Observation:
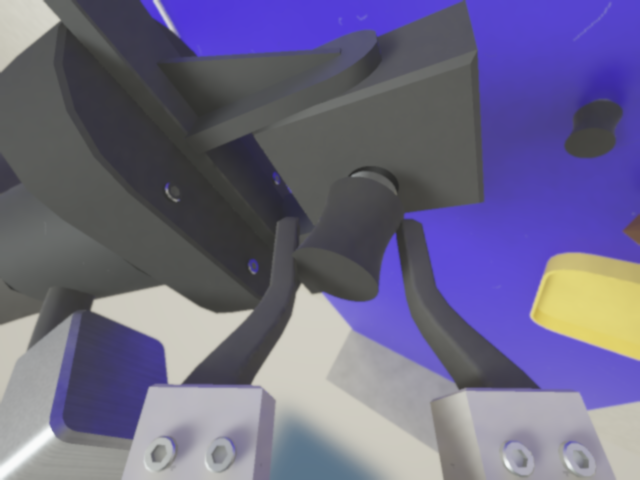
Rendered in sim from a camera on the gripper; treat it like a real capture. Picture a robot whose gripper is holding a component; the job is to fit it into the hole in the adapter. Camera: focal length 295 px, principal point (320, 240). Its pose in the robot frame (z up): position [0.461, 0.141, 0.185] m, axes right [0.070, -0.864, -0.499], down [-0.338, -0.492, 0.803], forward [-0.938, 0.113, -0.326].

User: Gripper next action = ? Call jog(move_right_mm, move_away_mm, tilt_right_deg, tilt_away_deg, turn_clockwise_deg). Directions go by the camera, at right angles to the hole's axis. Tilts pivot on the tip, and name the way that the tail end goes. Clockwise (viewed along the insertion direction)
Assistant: jog(-0.2, 0.0, 12, -1, 0)
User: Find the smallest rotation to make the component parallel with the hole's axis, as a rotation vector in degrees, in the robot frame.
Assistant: [11, 4, -2]
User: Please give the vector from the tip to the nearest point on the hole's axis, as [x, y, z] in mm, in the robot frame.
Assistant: [0.0, 0.2, 0.0]
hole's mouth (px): (371, 187)
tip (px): (371, 191)
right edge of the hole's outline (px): (398, 190)
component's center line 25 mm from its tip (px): (336, 269)
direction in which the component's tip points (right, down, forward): [0.39, -0.76, 0.51]
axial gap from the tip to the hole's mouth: 1 mm
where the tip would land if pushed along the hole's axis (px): (372, 187)
